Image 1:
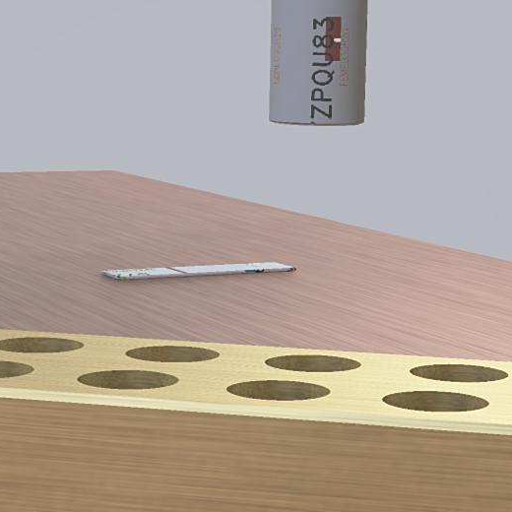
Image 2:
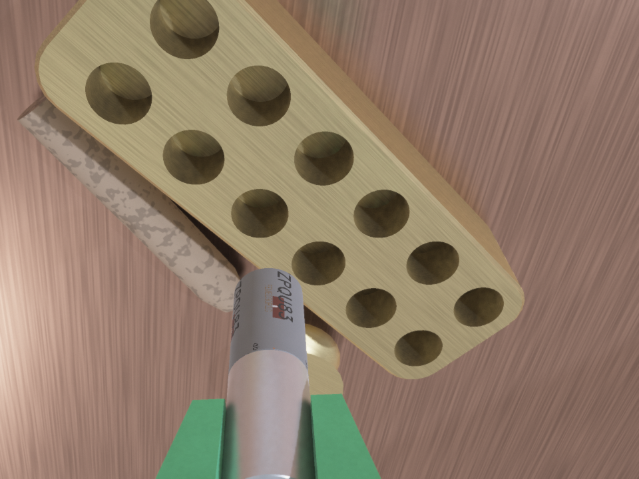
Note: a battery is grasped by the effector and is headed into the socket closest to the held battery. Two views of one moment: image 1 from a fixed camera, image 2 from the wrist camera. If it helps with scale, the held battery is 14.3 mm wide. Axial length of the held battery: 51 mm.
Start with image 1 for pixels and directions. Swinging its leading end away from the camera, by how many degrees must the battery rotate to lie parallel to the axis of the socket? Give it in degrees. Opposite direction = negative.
0

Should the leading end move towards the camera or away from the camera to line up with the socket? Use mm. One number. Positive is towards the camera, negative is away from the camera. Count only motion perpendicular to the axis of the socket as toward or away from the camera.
-3.5

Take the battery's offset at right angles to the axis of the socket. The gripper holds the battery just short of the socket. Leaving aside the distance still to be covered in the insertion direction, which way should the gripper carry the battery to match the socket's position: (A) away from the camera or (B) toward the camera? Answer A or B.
A

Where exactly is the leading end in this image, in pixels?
[316, 123]

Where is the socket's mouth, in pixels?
[312, 363]

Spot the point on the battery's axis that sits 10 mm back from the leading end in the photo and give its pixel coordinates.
[318, 56]

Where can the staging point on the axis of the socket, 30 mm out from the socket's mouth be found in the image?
[317, 169]

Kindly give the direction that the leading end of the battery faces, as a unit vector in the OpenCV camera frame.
[-0.02, 0.99, 0.15]

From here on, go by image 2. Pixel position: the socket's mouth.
[259, 214]

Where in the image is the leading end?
[268, 294]

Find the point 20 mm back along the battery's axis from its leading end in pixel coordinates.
[268, 361]

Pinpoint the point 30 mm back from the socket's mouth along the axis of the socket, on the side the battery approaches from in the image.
[258, 284]

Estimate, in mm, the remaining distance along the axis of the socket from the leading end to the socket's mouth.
37.1 mm

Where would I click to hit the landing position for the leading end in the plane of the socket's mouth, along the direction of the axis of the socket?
[268, 204]

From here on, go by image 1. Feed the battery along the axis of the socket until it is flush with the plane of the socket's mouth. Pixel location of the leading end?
[310, 367]
